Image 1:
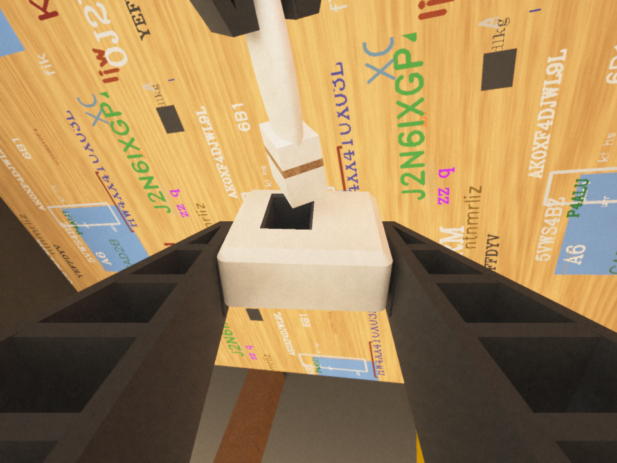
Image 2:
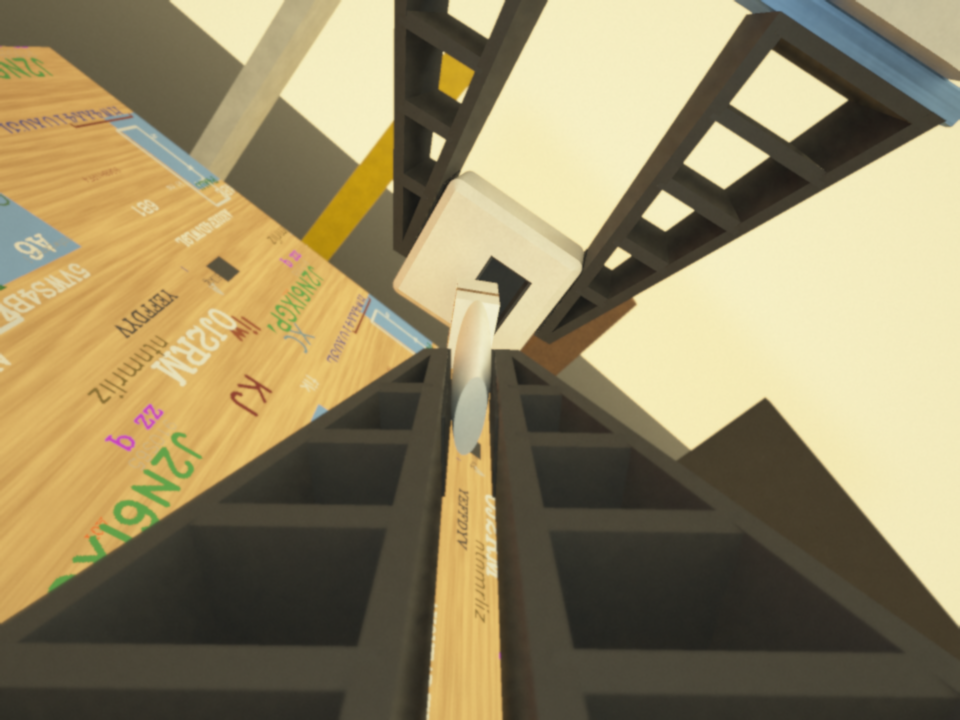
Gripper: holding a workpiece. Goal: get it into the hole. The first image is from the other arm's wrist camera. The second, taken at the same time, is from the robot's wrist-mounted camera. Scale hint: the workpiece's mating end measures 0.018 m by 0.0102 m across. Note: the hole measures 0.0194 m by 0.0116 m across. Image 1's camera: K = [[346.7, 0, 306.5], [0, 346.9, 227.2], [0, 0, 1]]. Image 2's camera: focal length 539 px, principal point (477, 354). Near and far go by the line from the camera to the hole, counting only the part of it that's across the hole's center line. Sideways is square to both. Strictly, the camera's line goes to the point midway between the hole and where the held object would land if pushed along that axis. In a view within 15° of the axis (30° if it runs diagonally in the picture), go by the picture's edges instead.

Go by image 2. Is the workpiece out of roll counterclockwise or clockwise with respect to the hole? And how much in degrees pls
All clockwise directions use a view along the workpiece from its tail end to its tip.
22° counterclockwise

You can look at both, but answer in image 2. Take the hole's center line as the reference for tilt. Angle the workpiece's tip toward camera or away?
toward

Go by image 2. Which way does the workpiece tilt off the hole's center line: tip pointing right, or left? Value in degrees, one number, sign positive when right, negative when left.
-10

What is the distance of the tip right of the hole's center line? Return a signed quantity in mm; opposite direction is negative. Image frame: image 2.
-3

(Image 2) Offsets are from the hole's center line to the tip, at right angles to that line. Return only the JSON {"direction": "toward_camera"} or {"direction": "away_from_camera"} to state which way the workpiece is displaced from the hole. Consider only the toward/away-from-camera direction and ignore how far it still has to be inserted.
{"direction": "away_from_camera"}

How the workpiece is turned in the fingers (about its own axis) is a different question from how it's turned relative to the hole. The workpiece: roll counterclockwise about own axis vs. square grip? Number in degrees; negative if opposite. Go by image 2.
-8
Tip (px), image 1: (299, 187)
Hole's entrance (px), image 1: (289, 209)
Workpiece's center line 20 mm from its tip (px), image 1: (283, 117)
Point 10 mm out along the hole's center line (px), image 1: (288, 175)
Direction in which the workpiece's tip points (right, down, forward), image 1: [0.17, 0.77, 0.61]
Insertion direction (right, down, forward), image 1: [0.00, 0.86, 0.50]
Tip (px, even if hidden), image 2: (472, 311)
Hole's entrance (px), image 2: (490, 299)
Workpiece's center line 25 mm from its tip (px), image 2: (471, 351)
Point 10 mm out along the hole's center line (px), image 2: (483, 313)
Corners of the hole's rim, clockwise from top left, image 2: (492, 259), (528, 283), (489, 336), (455, 313)
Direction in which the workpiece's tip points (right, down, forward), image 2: [0.00, -0.43, 0.90]
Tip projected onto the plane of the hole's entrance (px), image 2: (476, 304)
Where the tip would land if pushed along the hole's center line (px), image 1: (299, 204)

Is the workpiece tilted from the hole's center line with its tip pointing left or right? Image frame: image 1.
Right

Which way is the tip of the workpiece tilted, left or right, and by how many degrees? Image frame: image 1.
Right, 10 degrees
